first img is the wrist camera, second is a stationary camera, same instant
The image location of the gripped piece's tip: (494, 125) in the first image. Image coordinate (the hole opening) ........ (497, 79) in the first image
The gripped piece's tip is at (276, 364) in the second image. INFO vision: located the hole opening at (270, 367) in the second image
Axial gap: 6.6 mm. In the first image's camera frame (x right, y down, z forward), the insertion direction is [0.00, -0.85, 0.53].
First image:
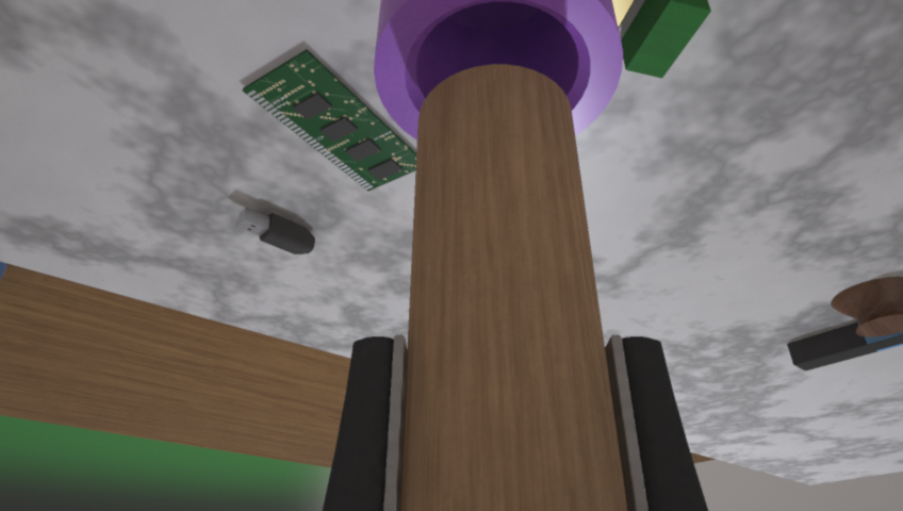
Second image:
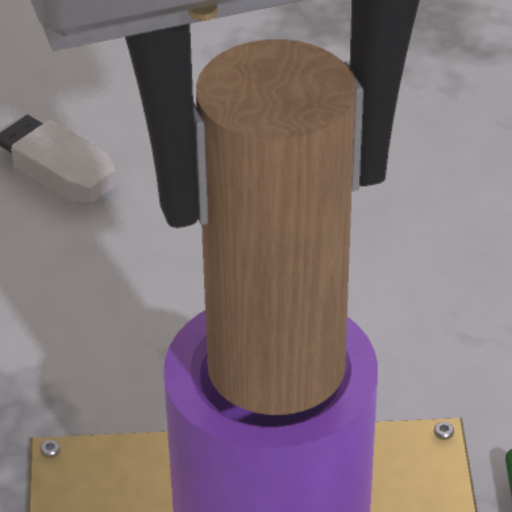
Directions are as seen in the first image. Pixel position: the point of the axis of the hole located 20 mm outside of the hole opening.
(501, 159)
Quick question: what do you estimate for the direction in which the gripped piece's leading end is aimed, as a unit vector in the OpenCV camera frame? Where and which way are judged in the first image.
[0.00, -0.85, 0.53]
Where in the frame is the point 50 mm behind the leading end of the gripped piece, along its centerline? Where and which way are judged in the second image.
(275, 186)
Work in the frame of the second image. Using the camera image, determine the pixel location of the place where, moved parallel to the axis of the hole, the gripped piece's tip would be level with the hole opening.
(276, 385)
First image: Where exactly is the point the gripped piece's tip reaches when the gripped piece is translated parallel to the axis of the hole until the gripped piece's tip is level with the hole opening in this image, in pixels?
(493, 100)
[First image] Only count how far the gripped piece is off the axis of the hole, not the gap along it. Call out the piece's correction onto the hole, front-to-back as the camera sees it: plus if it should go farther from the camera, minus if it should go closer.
-5 mm
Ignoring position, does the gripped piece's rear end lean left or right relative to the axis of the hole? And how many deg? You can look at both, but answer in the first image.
0.0°
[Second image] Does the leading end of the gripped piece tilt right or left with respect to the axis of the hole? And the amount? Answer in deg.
0.0°
